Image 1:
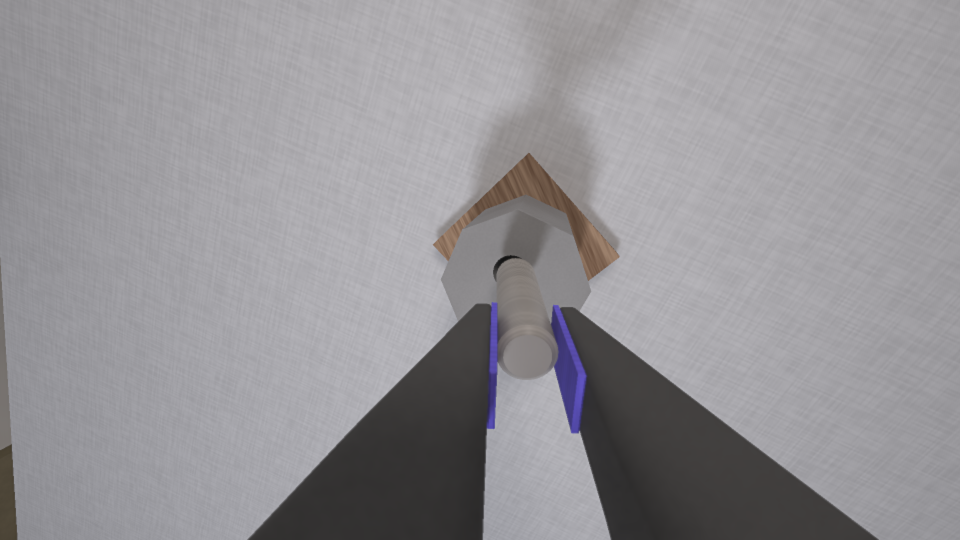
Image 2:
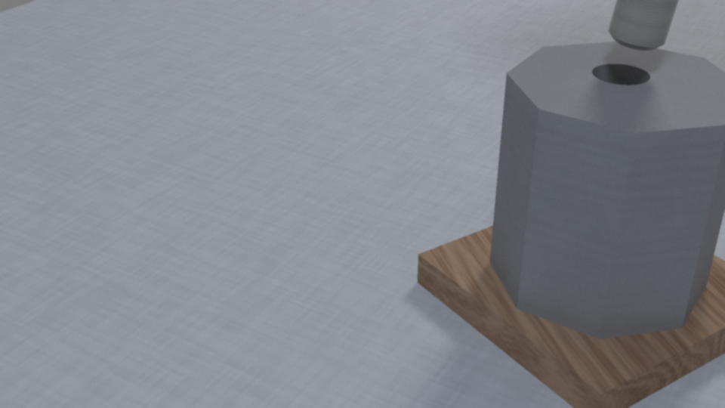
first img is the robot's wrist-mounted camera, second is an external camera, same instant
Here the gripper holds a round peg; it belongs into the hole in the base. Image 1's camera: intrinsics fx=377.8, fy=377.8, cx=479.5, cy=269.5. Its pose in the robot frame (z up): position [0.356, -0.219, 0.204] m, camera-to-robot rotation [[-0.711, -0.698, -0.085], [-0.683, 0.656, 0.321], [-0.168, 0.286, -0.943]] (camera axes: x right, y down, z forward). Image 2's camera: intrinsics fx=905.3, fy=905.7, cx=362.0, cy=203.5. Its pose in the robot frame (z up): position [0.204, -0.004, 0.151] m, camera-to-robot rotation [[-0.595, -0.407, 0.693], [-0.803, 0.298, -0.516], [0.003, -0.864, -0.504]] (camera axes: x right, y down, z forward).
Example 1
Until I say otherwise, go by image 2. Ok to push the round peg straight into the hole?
No. Swing the round peg's tail end 7° left, pivoting on its tip. Shift the round peg 2.0 mm left and 1.9 mm to the near side. Then slide it straight in.
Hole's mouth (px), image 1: (511, 272)
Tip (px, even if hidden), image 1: (515, 275)
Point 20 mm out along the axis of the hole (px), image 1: (505, 290)
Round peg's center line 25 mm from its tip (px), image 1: (519, 302)
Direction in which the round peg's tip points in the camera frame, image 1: [0.04, -0.30, 0.95]
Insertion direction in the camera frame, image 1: [0.17, -0.29, 0.94]
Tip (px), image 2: (634, 41)
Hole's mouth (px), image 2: (621, 74)
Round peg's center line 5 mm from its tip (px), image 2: (640, 22)
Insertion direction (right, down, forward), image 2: [0.00, 0.86, 0.50]
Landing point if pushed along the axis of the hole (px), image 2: (629, 72)
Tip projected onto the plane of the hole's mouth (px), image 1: (517, 269)
